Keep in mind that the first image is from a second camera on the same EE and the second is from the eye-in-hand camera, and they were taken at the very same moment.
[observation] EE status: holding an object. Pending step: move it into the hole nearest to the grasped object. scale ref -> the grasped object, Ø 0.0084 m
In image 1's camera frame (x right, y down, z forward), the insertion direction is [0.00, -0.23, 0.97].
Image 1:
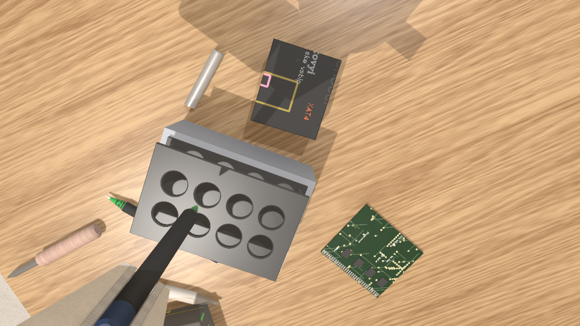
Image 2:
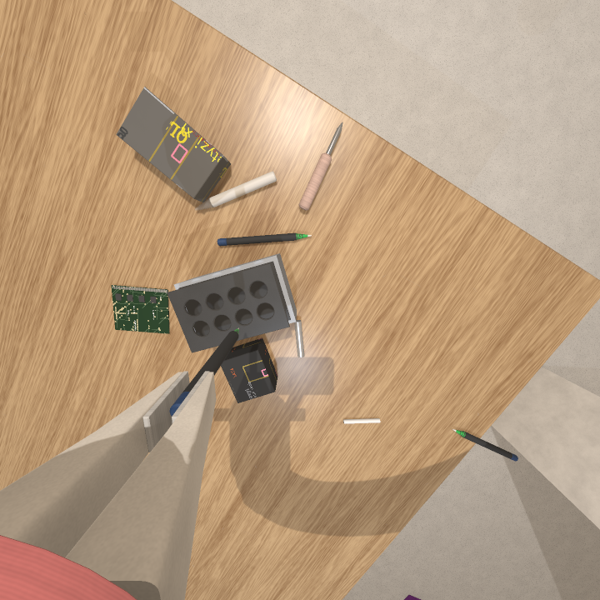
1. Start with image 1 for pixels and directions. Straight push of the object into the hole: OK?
Yes. It's lined up and straight, so slide it straight in.
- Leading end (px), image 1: (197, 204)
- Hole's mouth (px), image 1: (207, 195)
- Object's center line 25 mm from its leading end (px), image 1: (185, 221)
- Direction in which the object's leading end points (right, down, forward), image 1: [0.00, -0.23, 0.97]
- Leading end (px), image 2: (238, 328)
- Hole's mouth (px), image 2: (243, 317)
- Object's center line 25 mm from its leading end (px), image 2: (230, 339)
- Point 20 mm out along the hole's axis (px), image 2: (238, 324)
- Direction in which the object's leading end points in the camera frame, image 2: [0.00, -0.23, 0.97]
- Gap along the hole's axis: 24.9 mm
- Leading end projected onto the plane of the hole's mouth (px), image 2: (245, 319)
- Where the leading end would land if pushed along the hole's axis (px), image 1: (207, 191)
